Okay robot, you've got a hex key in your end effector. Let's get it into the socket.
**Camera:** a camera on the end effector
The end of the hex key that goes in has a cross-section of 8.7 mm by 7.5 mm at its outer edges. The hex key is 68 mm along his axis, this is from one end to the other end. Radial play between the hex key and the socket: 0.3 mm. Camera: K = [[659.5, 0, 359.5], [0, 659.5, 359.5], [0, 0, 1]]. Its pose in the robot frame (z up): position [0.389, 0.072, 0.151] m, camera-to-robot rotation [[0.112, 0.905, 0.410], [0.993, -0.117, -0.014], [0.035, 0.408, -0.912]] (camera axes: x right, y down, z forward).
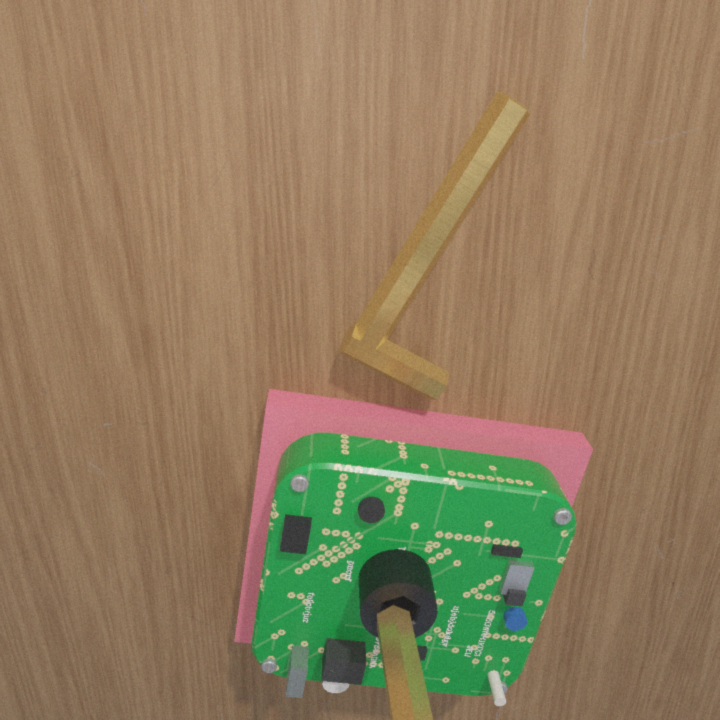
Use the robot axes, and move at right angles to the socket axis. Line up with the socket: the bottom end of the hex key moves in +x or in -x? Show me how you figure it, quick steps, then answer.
Move right ≈ 1.6 mm, along [0.01, 1.00, 0.00]
Move away from the camera ≈ -1.1 mm, along [1.00, -0.01, 0.00]
x: 1.6 × 0.01 + -1.1 × 1.0 = -1.1 mm
=> -x

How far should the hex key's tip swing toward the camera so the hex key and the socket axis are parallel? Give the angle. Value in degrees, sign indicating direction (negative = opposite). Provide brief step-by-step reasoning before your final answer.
If it were straight, the hex key would be seen about 46° from end-on
It's seen about 42° from end-on
Its tail end leans 46 - 42 = 4° toward the camera, so its tip points away from the camera
=> +4

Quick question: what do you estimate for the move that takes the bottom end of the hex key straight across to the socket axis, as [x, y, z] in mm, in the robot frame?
[-1.1, 1.6, 0.0]

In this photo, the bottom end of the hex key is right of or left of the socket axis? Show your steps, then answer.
Tip at (392, 618), socket at (398, 613)
Gap along the axis ≈ 0.5 mm
Pushed straight in, it lands at (392, 617)
Its miss has a component of 6.7 px left
Scale that way ≈ 4.3 px/mm
Offset = 6.7 / 4.3 = 1.6 mm
=> left

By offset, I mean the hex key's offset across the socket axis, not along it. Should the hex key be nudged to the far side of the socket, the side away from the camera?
No

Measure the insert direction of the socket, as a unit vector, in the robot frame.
[0.00, 0.00, -1.00]

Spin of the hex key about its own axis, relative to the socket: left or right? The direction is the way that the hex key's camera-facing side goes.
left

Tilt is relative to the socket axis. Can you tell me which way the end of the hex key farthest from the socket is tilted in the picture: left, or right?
Right

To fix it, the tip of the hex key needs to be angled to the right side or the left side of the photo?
It needs to be angled to the right side.

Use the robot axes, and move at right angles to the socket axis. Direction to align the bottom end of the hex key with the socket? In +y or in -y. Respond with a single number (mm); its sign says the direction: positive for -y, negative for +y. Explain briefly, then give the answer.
Move right ≈ 1.6 mm, along [0.01, 1.00, 0.00]
Move away from the camera ≈ -1.1 mm, along [1.00, -0.01, 0.00]
y: 1.6 × 1.0 + -1.1 × -0.01 = 1.6 mm
=> -1.6

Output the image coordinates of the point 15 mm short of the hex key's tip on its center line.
(402, 668)

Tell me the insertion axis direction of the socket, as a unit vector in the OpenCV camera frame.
[-0.04, -0.41, 0.91]

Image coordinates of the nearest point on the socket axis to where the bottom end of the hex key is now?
(399, 614)
